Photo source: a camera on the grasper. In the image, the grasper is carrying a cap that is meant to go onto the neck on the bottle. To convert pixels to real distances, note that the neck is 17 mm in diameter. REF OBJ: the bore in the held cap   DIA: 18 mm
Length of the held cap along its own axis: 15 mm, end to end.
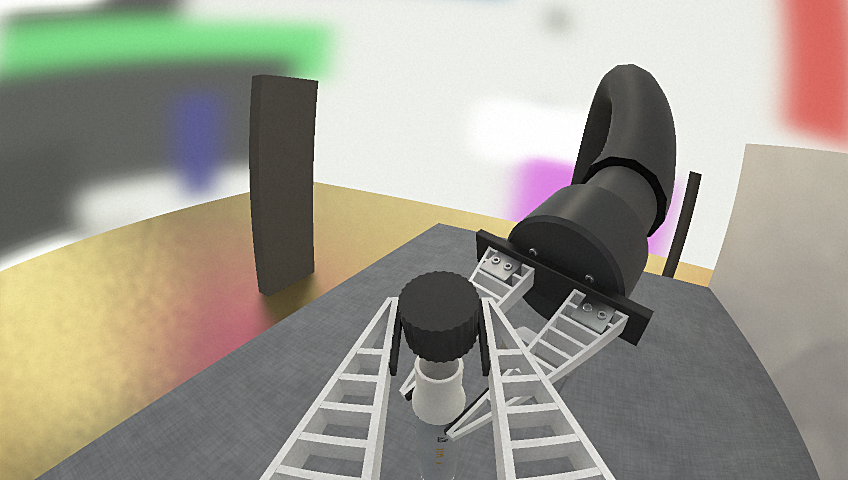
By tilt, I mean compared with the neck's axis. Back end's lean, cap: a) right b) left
b
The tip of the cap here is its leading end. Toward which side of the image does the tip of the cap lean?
Right
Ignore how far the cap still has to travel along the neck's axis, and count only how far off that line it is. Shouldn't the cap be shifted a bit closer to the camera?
No
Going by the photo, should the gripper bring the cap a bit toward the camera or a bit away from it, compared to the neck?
A bit away from the camera, 3.2 mm.
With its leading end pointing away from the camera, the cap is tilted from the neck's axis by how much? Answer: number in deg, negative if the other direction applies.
+7.1
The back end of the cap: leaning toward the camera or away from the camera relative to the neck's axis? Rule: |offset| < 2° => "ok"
toward
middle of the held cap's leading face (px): (441, 332)
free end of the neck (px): (438, 363)
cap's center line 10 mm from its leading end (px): (439, 311)
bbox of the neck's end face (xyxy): [414, 345, 463, 383]
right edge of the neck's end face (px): (463, 363)
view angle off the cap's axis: 36.3°
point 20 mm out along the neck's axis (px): (439, 324)
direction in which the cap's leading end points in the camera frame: [0.08, 0.79, 0.61]
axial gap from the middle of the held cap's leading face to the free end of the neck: 19.9 mm
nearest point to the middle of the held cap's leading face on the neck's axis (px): (439, 324)
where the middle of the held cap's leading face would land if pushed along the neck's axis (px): (440, 371)
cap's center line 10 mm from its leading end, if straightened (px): (441, 307)
